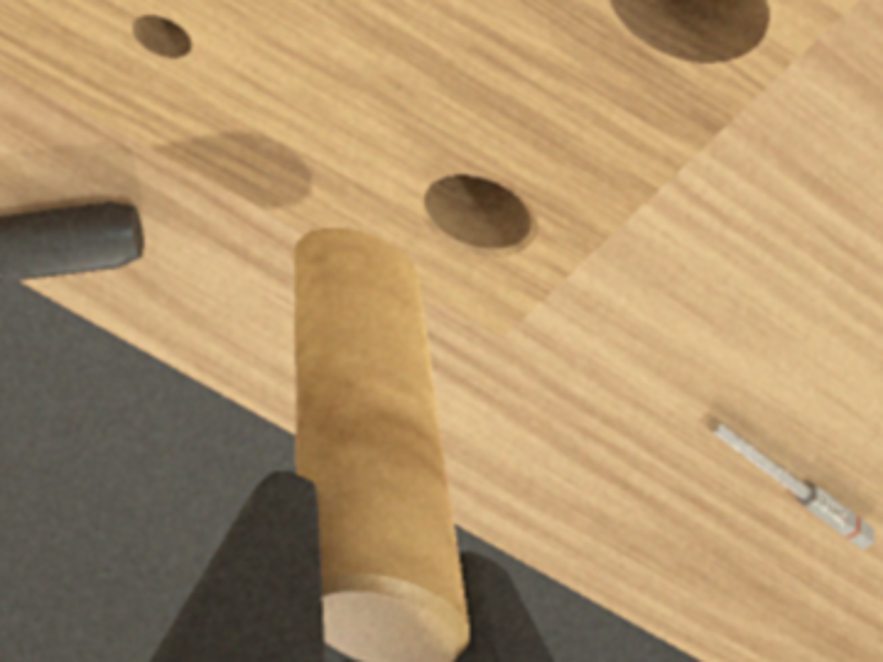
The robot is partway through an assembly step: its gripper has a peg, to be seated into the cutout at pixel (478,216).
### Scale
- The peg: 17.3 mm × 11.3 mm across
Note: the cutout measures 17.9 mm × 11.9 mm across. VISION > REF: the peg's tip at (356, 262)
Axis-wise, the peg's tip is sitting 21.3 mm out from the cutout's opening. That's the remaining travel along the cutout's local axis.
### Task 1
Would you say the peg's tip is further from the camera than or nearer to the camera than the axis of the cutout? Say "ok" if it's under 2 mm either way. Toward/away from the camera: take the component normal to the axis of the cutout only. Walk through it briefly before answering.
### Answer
Leading end at (356, 262), cutout at (478, 216)
Gap along the axis ≈ 21.3 mm
Pushed straight in, it lands at (347, 152)
Its miss has a component of 80.4 px nearer to the camera
Scale that way ≈ 5.46 px/mm
Offset = 80.4 / 5.46 = 14.7 mm
Answer: Nearer
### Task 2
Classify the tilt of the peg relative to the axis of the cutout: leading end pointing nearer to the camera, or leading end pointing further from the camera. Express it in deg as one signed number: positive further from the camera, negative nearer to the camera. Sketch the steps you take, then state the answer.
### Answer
If it were straight, the peg would be seen about 44° from end-on
It's seen about 44° from end-on
Its rear end leans 44 - 44 = 0°
Answer: 0
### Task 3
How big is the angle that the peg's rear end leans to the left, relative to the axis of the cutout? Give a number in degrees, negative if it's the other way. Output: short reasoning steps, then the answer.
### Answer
Leading end at (356, 262)
30 mm back along its center line: (373, 479)
If it were straight, that would be at (373, 479)
The difference has a component of 0.0 px to the left
At about 9.76 px/mm, that's 0.0 / 9.76 = 0.0 mm
Its rear end leans asin(0.0 / 30) = 0° that way
Answer: 0
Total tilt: 0°
